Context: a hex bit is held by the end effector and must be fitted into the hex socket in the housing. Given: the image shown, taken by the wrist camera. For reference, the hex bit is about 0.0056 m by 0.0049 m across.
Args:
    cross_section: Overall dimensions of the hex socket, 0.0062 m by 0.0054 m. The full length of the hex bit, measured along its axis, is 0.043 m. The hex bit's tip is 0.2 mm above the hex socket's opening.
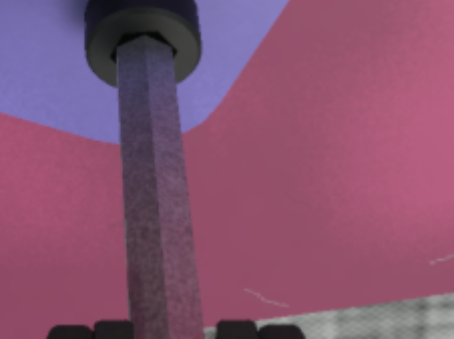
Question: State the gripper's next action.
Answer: Twist the hex bit 23.3 degrees clockwise, as seen from its tail end. Then slide it straight in.
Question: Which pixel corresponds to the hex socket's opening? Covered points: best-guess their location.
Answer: x=143, y=54
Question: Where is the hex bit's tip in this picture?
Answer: x=143, y=56
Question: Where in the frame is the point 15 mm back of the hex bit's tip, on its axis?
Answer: x=155, y=199
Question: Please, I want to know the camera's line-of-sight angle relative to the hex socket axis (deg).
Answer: 45.9
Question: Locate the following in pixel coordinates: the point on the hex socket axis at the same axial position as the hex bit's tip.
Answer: x=143, y=56
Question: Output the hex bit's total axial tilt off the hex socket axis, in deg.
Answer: 2.1
